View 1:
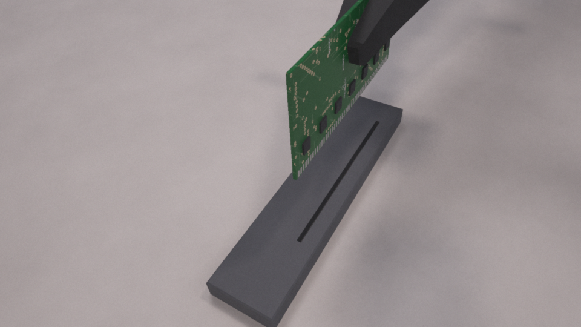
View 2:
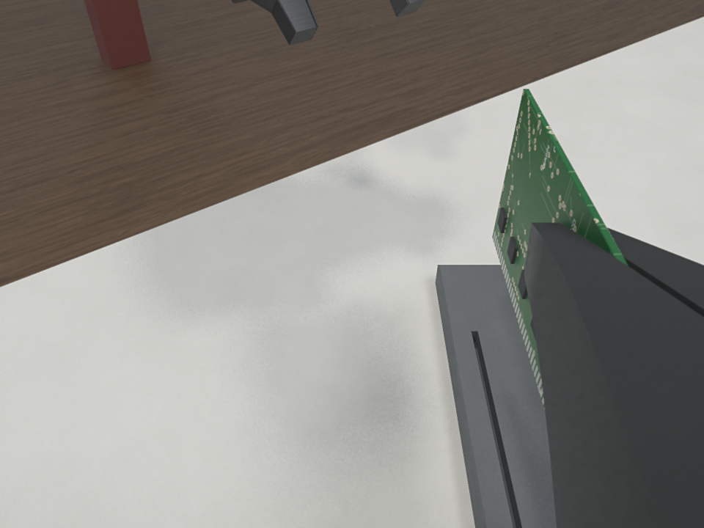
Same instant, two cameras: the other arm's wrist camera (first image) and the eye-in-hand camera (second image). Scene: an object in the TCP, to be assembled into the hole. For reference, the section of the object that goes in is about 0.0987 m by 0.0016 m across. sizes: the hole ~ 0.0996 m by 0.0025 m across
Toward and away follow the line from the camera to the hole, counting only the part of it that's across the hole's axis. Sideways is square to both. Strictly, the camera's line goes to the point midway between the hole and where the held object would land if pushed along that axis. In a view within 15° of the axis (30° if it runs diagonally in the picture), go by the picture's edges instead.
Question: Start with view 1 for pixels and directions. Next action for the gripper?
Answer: It's lined up and straight, so guide it straight in.
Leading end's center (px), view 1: (347, 110)
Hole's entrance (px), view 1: (343, 173)
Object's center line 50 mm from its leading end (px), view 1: (354, 8)
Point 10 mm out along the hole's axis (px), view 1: (344, 161)
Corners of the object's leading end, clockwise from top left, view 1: (383, 60), (386, 61), (299, 176), (296, 175)
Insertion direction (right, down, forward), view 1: [0.05, 0.69, 0.73]
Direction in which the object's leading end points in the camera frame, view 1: [0.05, 0.69, 0.73]
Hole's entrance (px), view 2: (500, 450)
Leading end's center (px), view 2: (530, 355)
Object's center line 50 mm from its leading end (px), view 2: (583, 195)
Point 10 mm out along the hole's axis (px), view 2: (506, 432)
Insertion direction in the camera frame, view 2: [0.00, 0.75, 0.66]
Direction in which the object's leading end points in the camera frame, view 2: [0.00, 0.75, 0.66]
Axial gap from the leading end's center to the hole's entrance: 45.2 mm
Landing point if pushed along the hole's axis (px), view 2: (500, 449)
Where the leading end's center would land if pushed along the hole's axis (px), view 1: (343, 174)
